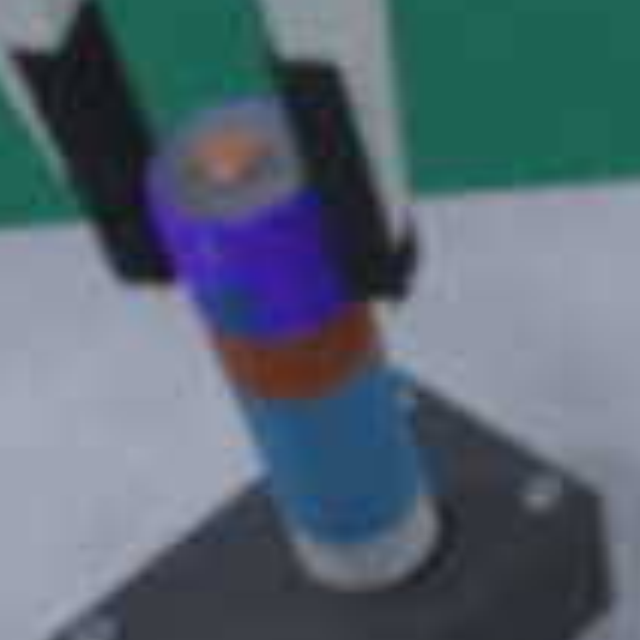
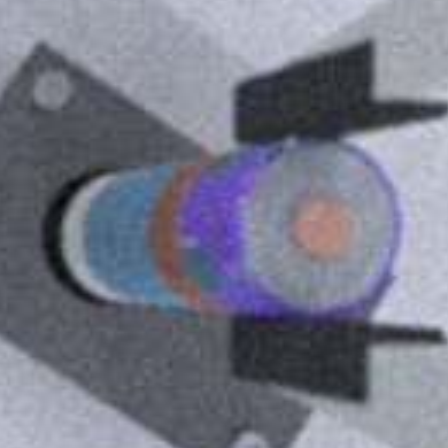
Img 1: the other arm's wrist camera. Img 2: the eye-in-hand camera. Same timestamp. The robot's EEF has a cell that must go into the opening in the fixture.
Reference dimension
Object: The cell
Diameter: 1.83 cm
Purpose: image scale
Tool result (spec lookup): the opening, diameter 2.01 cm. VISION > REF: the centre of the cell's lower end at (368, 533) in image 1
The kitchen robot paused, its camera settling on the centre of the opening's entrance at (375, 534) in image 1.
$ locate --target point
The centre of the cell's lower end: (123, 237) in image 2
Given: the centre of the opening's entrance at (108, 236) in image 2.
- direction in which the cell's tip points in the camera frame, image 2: [-0.24, -0.01, 0.97]
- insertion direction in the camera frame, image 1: [0.08, 0.61, 0.79]
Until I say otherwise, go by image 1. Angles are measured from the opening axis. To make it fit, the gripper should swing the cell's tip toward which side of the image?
Left
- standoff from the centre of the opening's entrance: 2.3 mm
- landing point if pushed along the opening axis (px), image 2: (120, 237)
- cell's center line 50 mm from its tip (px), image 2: (259, 230)
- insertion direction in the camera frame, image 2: [-0.13, -0.01, 0.99]
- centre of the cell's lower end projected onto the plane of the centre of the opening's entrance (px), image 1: (371, 544)
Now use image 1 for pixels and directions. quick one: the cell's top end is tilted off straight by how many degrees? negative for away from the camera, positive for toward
+6°
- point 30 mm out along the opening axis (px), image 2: (152, 232)
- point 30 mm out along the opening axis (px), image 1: (330, 368)
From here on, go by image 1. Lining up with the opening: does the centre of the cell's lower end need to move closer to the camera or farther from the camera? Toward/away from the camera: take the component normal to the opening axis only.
farther
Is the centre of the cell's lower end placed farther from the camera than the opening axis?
no
